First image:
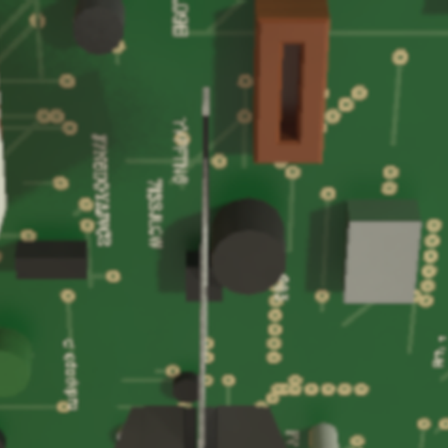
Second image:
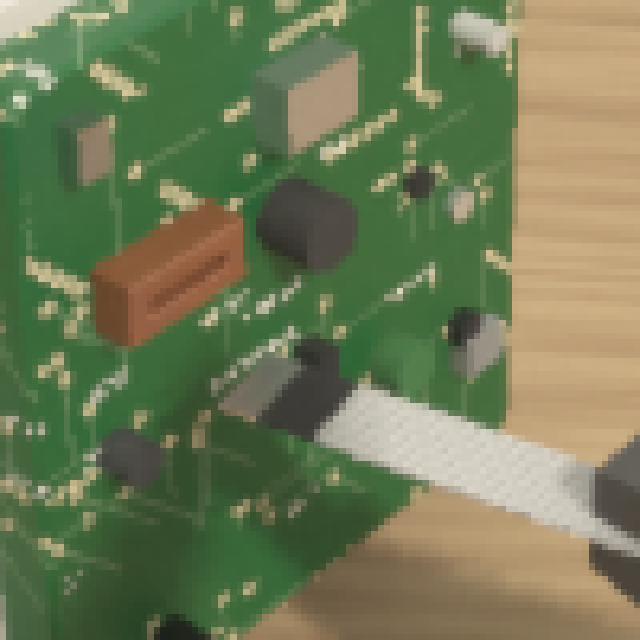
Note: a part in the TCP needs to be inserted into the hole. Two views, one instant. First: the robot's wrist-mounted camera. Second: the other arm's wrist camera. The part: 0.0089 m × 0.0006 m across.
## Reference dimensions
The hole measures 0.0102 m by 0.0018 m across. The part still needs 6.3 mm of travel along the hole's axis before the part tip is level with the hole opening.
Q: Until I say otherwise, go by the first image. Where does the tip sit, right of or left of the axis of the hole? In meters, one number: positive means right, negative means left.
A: -0.0081
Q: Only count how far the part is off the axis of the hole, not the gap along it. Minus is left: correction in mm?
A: 8.1 mm
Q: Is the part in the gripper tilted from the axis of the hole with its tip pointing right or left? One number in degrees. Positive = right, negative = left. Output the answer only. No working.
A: +1.4
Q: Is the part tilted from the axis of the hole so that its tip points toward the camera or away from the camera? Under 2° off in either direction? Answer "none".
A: Toward
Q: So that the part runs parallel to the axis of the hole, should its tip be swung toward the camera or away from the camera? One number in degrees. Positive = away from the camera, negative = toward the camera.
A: +11.5
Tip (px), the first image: x=206, y=125
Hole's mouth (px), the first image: x=290, y=94
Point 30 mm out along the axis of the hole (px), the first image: x=305, y=262
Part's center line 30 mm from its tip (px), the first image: x=202, y=361
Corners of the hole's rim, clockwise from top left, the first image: x=282, y=45, x=302, y=45, x=298, y=142, x=279, y=142
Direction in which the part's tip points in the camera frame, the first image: [0.01, -0.79, 0.61]
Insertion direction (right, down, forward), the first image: [0.00, -0.65, 0.76]
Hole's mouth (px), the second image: x=190, y=283
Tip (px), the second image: x=243, y=380
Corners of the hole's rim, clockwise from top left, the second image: x=150, y=301, x=228, y=251, x=229, y=267, x=151, y=317
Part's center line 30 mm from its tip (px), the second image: x=533, y=481
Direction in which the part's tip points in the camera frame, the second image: [-0.90, -0.28, 0.33]
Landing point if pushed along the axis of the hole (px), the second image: x=194, y=353
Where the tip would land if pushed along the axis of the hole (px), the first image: x=206, y=95
